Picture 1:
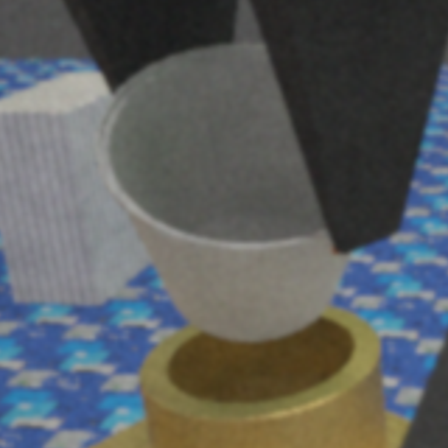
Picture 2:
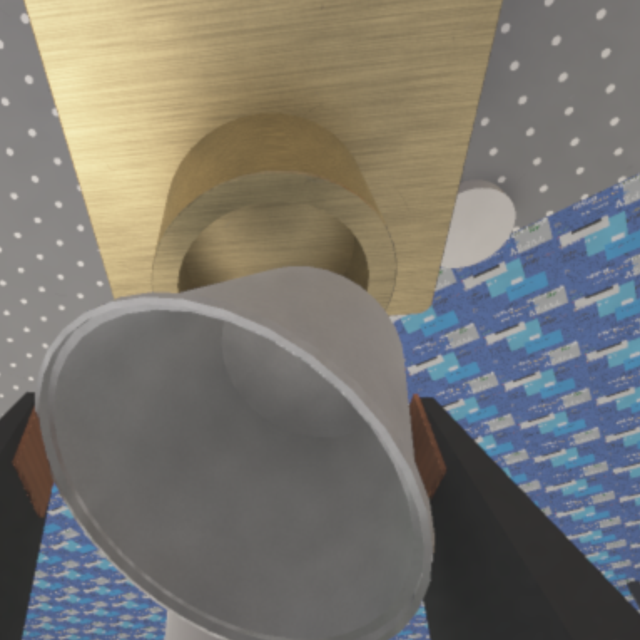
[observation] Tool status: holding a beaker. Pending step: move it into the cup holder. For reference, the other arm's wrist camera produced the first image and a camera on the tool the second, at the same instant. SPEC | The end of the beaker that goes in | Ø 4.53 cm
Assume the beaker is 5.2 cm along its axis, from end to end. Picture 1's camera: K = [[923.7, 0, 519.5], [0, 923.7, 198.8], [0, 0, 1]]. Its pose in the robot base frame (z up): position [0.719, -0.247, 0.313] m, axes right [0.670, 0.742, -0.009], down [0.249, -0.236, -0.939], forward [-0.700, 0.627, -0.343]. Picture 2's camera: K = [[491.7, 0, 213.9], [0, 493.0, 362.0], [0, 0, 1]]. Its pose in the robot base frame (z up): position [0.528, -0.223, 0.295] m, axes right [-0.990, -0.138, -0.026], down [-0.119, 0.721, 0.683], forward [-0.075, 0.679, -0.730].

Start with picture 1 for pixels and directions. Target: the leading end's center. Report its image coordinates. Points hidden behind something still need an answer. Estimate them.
[254, 272]
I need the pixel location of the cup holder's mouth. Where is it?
[263, 353]
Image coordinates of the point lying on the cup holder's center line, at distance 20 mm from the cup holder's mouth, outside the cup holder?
[255, 287]
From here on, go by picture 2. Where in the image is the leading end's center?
[304, 358]
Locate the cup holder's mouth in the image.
[271, 291]
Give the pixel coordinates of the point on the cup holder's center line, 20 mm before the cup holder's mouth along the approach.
[276, 341]
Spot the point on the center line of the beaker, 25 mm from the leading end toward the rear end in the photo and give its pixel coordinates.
[263, 413]
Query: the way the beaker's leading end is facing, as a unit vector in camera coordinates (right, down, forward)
[0.46, -0.44, 0.77]
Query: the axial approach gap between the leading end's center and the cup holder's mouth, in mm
21
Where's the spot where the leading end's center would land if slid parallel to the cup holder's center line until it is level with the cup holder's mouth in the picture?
[295, 306]
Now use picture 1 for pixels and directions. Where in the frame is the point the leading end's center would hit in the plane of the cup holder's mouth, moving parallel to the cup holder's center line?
[262, 339]
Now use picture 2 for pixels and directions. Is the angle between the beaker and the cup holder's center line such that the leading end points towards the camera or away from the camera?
away
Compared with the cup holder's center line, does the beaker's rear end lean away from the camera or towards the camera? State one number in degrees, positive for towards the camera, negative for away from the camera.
18.1
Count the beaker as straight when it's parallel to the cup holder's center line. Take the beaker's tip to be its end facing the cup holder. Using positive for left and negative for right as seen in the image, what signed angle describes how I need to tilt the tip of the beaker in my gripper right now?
22.9°
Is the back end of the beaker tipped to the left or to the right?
left
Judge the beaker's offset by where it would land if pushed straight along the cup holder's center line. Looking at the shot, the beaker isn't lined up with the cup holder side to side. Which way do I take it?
Left
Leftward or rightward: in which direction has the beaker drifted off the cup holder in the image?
Rightward
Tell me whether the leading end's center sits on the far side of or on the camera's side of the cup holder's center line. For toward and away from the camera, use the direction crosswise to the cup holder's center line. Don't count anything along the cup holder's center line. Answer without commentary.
far side
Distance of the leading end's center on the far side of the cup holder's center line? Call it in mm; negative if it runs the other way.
6
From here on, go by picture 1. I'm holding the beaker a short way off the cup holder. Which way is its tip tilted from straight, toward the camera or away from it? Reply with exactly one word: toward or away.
away
